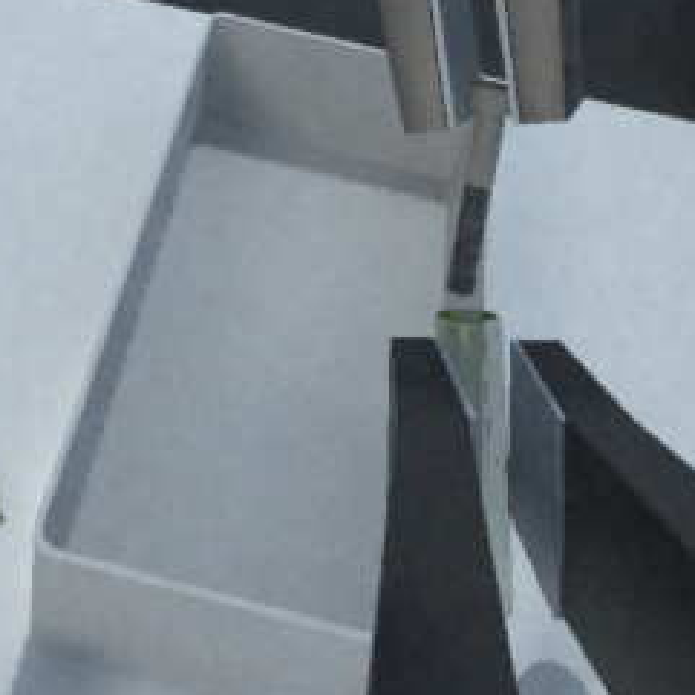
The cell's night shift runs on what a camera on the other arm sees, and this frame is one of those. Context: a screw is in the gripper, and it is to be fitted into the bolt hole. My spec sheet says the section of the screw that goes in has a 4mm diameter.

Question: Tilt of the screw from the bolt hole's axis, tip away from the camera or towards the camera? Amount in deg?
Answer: Away, 9°

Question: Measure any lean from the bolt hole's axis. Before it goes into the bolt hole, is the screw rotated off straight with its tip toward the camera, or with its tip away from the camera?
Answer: It's rotated with its tip away from the camera.

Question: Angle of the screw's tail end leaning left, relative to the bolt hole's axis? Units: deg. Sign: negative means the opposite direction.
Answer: -12

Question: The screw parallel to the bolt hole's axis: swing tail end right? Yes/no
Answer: No
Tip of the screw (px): (459, 291)
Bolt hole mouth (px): (467, 315)
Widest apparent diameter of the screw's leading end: 30 px
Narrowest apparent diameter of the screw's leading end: 10 px
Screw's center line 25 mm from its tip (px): (491, 113)
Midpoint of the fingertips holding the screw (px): (497, 115)
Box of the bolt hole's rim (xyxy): [451, 312, 484, 318]
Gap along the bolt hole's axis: 2.7 mm
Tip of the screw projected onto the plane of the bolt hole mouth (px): (459, 312)
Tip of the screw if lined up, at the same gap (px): (467, 294)
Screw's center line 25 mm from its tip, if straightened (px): (452, 107)
